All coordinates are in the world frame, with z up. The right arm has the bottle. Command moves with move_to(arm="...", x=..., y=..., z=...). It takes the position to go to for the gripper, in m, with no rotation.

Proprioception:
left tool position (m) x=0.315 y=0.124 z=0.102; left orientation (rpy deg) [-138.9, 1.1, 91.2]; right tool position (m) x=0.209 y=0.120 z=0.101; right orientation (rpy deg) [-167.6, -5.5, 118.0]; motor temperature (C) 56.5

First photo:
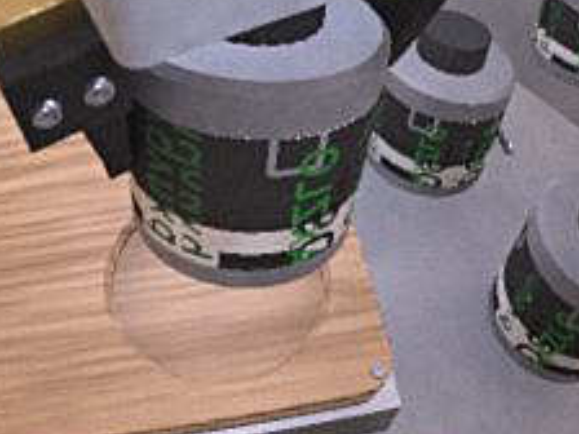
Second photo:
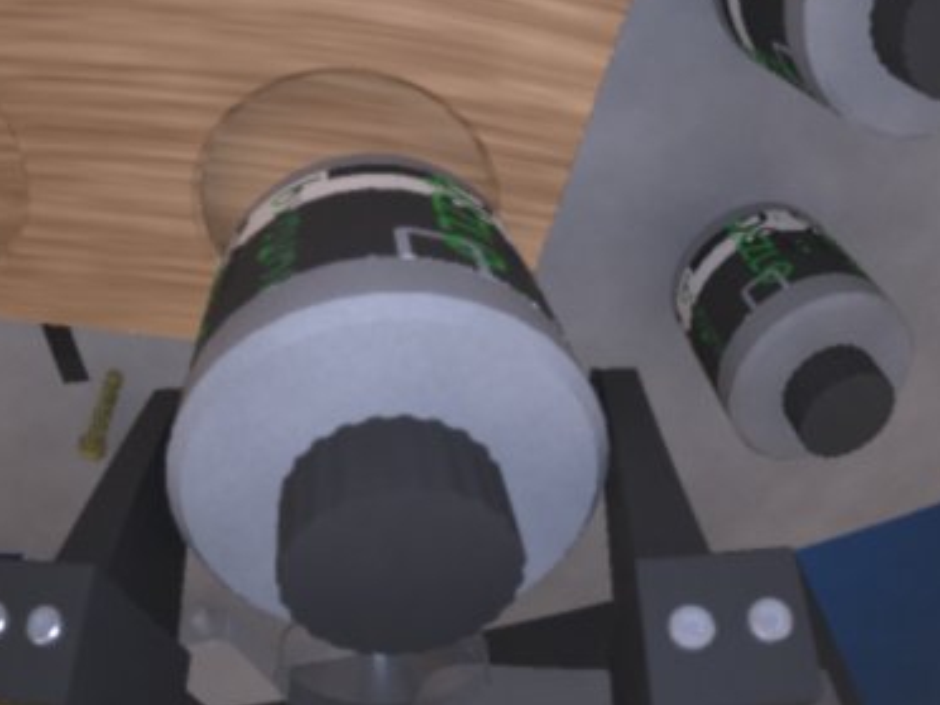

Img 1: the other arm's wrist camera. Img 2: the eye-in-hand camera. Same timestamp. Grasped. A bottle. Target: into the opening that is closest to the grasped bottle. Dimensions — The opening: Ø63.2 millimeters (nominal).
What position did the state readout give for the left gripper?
x=0.315 y=0.124 z=0.102
